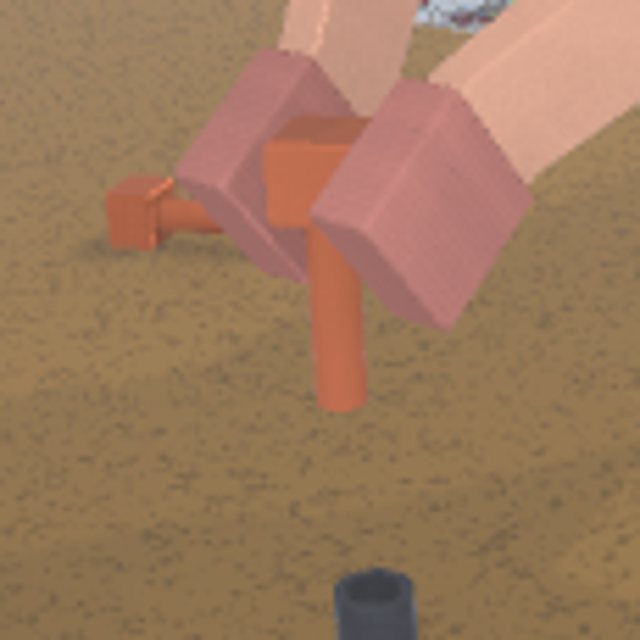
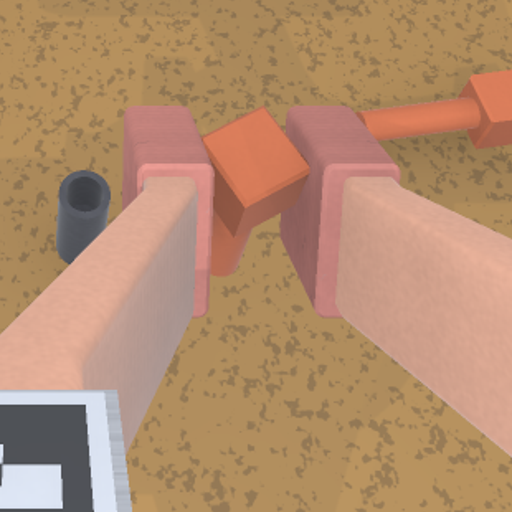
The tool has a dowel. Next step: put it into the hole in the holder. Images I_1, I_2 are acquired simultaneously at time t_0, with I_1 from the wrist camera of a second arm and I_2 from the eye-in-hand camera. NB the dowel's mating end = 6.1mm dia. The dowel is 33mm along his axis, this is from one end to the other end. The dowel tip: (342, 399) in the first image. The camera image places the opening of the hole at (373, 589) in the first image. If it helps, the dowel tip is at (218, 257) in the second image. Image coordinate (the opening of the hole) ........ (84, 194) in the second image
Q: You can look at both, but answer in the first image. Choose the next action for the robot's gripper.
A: Shift the dowel 1.8 mm right and 24.8 mm closer to the camera. Then slide it straight in.
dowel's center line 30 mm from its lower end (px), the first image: (326, 154)
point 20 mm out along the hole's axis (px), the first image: (361, 422)
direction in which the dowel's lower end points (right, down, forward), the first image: [0.01, 0.90, 0.44]
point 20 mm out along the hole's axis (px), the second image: (90, 136)
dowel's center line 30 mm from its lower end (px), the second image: (251, 163)
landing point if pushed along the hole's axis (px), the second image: (208, 284)
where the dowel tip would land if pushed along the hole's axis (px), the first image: (349, 483)
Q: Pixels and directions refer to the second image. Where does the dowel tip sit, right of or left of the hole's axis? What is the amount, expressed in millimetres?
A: right, 22.9 mm
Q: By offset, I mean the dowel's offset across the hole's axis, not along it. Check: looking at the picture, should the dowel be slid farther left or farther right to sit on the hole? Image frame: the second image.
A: Farther left
